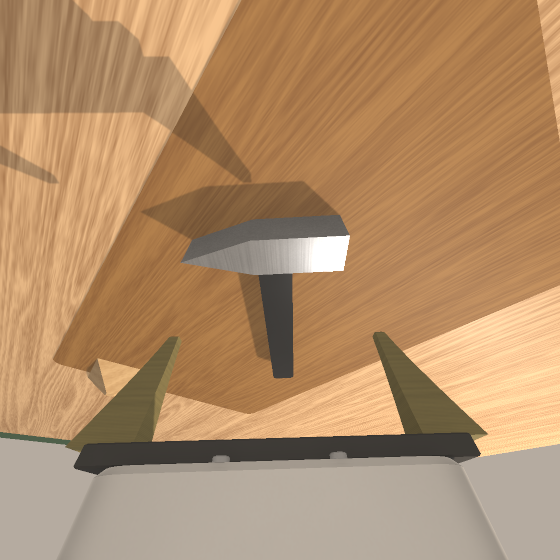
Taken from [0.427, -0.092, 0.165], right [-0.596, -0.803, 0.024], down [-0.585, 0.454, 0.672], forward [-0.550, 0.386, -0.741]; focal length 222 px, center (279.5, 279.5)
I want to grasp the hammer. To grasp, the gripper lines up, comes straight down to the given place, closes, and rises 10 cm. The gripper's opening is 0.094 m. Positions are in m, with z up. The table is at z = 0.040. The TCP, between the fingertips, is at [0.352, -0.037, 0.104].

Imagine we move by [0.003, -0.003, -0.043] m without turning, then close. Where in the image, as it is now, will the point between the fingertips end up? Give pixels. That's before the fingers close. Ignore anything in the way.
[278, 272]

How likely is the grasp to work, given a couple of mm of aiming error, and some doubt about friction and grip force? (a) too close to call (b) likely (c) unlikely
c

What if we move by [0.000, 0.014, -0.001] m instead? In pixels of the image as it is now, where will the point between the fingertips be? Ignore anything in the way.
[255, 343]

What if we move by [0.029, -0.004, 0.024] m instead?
[235, 354]

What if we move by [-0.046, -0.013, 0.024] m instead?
[354, 408]
